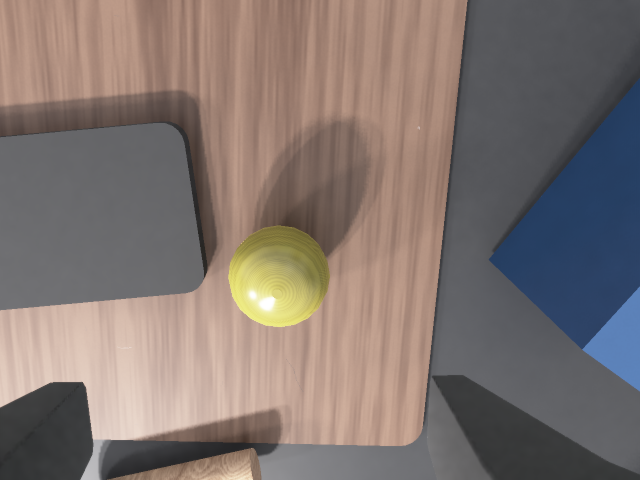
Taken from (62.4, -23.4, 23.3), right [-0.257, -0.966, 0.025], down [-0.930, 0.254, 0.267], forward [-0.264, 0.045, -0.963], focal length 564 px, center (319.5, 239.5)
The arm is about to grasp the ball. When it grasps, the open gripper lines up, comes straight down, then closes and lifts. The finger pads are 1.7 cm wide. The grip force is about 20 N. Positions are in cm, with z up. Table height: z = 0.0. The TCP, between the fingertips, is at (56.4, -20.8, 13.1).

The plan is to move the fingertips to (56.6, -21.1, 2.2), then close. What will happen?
It's held firmly, and lifts cleanly.

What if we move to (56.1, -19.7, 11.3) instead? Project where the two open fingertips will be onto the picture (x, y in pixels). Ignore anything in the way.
(77, 391) and (368, 386)

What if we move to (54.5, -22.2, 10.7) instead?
(205, 411) and (476, 406)

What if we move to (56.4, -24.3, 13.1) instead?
(254, 374) and (595, 368)

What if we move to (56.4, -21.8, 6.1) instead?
(199, 285) and (412, 282)

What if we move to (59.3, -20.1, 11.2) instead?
(42, 262) and (351, 258)

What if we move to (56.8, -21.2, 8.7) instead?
(157, 310) and (406, 306)
